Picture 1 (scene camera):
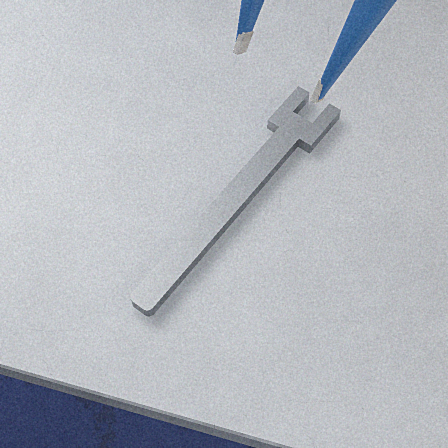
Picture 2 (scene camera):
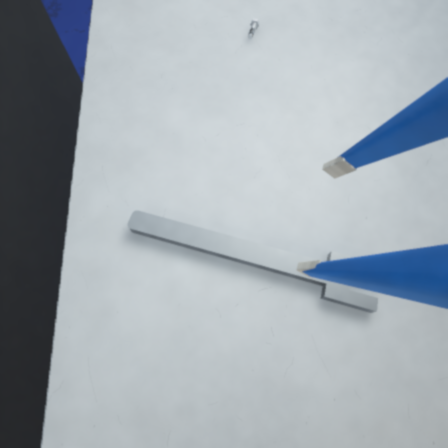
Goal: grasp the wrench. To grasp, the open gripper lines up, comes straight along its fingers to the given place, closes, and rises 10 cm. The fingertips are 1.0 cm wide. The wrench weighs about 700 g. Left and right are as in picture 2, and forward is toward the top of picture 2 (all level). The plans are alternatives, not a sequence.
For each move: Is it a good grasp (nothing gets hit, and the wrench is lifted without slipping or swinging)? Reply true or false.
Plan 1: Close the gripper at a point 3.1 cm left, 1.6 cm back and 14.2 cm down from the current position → false
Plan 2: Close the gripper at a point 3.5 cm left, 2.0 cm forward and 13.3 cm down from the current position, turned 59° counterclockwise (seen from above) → false
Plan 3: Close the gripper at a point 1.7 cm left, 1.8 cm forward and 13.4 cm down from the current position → true
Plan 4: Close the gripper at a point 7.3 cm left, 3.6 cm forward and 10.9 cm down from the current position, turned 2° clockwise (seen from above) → false
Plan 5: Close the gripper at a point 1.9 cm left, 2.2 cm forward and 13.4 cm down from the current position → true
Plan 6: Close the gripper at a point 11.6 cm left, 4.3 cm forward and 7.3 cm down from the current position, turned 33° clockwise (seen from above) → false
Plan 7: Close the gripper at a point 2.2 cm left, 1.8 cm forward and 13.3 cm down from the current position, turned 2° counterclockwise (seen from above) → true
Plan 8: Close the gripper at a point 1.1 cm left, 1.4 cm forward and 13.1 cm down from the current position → true
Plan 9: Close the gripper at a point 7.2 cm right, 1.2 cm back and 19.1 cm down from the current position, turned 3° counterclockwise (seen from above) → false
